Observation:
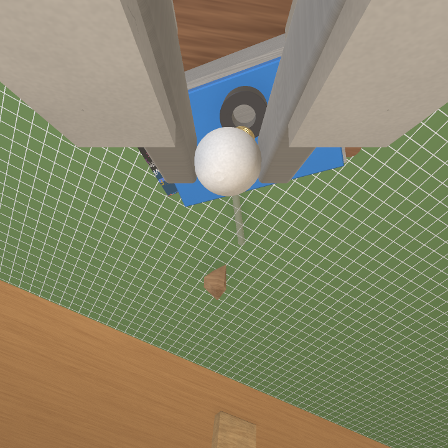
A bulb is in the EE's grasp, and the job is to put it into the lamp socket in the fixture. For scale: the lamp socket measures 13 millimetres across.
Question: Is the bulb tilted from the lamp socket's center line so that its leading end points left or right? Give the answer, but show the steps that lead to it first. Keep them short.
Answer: Leading end at (242, 139)
30 mm back along its center line: (225, 165)
If it were straight, that would be at (238, 165)
The difference has a component of 12.9 px left
At about 2.77 px/mm, that's 12.9 / 2.77 = 4.7 mm
Its tail end leans asin(4.7 / 30) = 9° that way, so its leading end points right
So: Right
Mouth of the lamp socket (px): (243, 117)
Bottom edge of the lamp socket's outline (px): (243, 129)
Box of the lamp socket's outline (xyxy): [231, 104, 255, 129]
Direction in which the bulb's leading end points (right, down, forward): [0.25, -0.54, 0.80]

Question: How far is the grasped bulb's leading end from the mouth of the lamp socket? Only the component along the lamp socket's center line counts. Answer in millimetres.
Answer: Hard to tell when looking along the axis: probably 28 to 47 mm. A look from the side would help.
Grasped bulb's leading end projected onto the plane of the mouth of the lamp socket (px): (245, 116)
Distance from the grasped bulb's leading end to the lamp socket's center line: 0.8 mm
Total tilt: 9°
